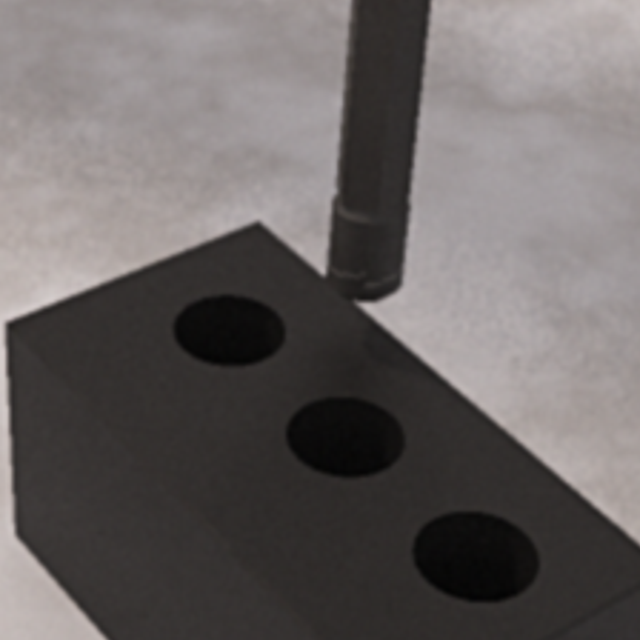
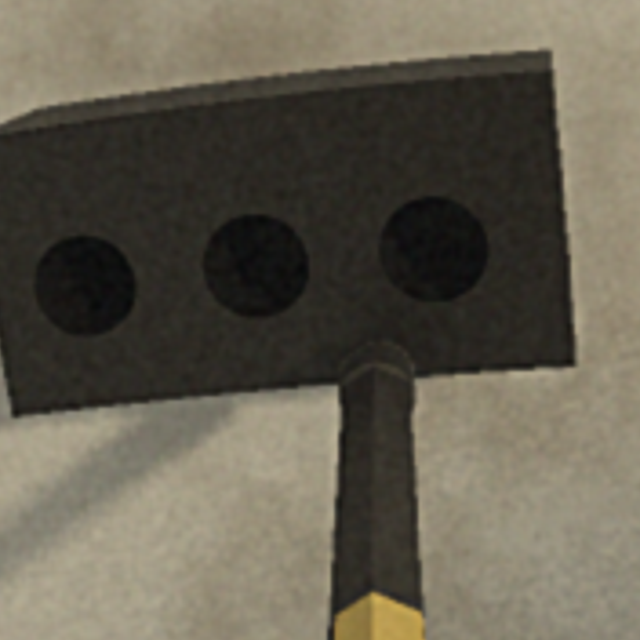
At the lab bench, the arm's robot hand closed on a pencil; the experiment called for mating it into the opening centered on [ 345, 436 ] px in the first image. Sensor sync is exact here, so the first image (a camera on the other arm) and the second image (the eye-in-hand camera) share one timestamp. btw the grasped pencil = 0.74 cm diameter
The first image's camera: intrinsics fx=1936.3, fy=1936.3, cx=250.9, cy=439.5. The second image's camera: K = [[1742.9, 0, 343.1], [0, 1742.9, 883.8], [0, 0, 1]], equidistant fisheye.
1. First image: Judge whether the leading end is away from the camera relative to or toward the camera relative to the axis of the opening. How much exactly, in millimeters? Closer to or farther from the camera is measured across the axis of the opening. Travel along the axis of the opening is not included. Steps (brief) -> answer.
The first image: leading end at (363, 288), opening at (345, 436)
The second image: leading end at (377, 370), opening at (255, 266)
Let g be the gap along the axis, d the offset away from the first image's camera, and s the offset to the right in the first image
s ≈ 0.1 mm
In the first image it looks 14.3 mm out along the axis: 0.74 g + 0.67 d = 14.3
In the second image it looks 15.9 mm across the axis (right is positive): 1.0 d + 0.05 s = 15.9
Solving: g = 4.9 mm, d = 15.9 mm
Answer: 15.9 mm away
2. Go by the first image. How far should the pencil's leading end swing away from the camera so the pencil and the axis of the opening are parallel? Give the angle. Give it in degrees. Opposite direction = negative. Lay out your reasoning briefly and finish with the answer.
If it were straight, the pencil would be seen about 52° from end-on
It's seen about 58° from end-on
Its rear end leans 58 - 52 = 6° away from the camera, so its leading end points toward the camera
Answer: 6
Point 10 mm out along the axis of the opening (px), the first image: (354, 352)
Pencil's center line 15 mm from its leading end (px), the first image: (376, 147)
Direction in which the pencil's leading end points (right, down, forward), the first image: [-0.05, 0.80, 0.59]
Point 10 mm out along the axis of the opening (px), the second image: (239, 286)
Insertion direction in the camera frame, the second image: [0.11, -0.52, 0.85]
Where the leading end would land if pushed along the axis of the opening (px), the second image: (381, 358)
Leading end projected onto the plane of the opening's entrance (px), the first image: (358, 327)
